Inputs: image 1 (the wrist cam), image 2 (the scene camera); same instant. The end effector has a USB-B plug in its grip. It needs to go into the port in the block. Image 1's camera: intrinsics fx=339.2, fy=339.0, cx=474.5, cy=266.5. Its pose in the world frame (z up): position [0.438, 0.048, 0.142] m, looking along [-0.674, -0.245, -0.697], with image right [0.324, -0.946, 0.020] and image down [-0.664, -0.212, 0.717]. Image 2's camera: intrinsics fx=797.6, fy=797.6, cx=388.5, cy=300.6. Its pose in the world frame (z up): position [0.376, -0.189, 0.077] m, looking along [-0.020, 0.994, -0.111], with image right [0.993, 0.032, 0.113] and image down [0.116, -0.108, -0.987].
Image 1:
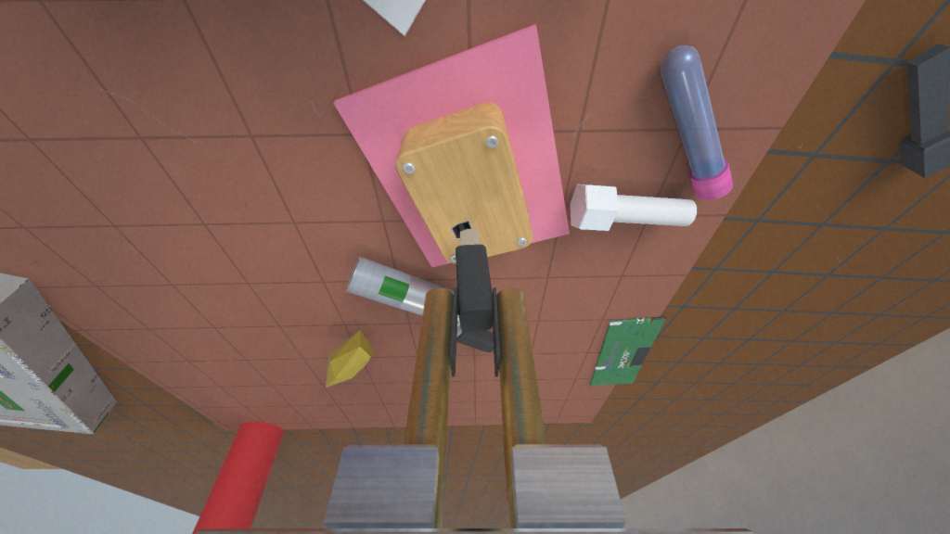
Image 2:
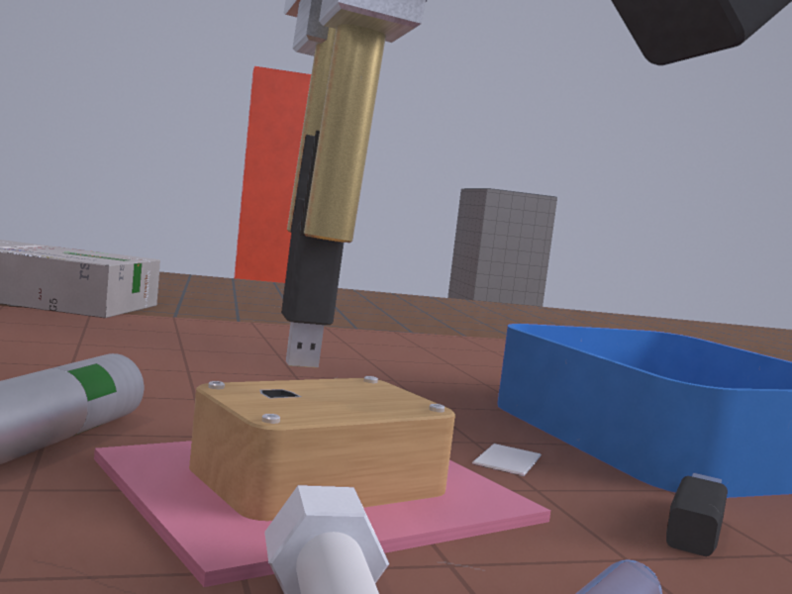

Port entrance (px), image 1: [462, 231]
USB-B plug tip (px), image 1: [468, 236]
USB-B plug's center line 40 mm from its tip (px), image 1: [476, 313]
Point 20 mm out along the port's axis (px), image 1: [462, 263]
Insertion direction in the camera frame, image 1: [-0.02, -0.72, 0.70]
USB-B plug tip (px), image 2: [300, 363]
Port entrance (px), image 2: [278, 393]
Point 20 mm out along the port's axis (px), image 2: [285, 320]
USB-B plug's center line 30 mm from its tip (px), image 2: [315, 252]
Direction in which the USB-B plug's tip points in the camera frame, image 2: [-0.14, 0.98, 0.15]
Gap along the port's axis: 9.1 mm
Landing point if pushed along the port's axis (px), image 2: [297, 396]
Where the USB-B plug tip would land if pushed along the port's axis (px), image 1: [468, 222]

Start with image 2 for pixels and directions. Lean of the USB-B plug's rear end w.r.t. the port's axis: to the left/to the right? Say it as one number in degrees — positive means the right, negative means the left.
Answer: 1.5

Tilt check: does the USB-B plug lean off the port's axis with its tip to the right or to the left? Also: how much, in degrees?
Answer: Left, 1.5°

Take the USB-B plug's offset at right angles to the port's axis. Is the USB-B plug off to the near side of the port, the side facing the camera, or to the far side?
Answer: near

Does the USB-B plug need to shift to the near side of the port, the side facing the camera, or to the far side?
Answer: far

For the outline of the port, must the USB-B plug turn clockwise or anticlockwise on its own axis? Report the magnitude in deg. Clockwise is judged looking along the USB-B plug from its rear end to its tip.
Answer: Anticlockwise, 17.9°

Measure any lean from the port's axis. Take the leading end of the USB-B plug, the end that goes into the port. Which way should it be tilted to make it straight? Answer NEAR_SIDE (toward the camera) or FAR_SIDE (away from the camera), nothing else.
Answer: NEAR_SIDE

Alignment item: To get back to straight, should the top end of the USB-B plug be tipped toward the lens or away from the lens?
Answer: The top end should be tipped 2.7° away from the lens.

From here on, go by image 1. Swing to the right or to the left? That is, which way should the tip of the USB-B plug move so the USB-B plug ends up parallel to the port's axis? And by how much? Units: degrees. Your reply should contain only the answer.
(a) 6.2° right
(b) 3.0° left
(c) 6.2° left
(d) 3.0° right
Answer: d

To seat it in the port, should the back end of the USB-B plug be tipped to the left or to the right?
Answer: left
